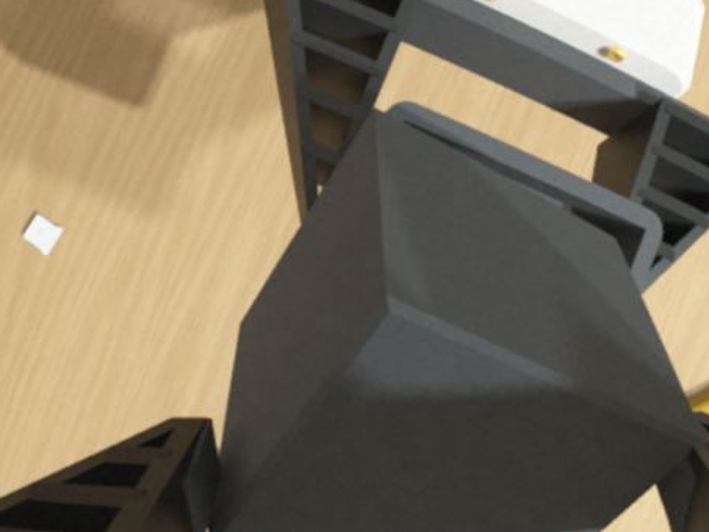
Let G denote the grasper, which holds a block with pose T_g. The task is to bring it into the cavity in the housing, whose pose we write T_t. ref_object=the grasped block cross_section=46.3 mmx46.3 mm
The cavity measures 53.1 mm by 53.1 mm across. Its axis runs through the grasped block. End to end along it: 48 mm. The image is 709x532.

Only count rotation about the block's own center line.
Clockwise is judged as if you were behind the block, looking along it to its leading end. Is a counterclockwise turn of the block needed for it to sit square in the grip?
Yes
